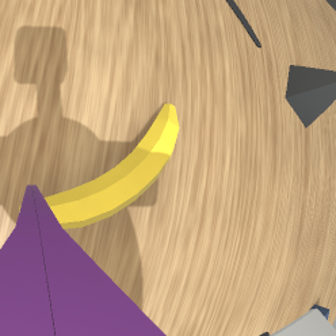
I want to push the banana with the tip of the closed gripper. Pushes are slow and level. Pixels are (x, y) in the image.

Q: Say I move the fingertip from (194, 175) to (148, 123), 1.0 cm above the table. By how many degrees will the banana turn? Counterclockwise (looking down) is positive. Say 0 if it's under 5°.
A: 23
